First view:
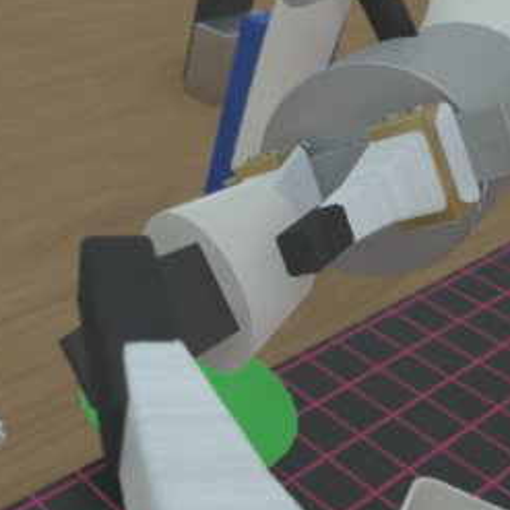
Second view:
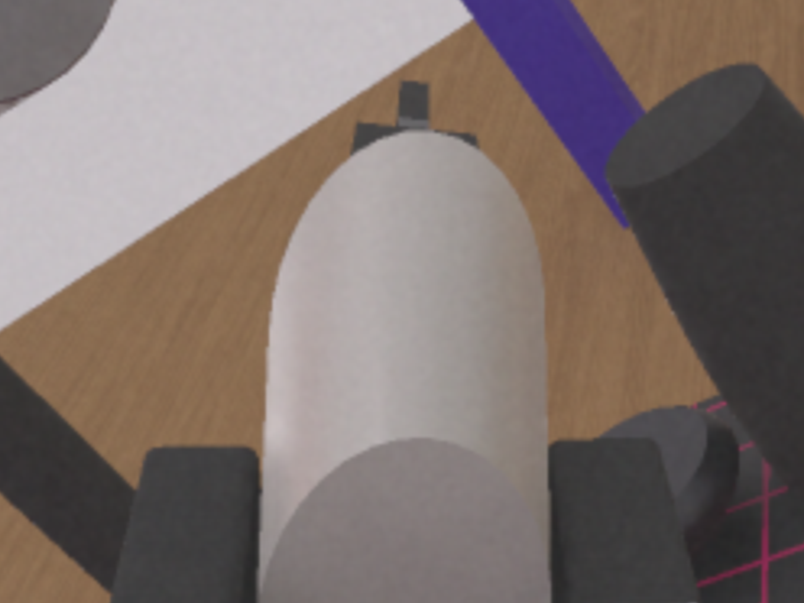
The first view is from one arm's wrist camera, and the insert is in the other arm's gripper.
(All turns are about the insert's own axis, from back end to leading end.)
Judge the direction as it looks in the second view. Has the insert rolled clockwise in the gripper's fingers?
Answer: Yes
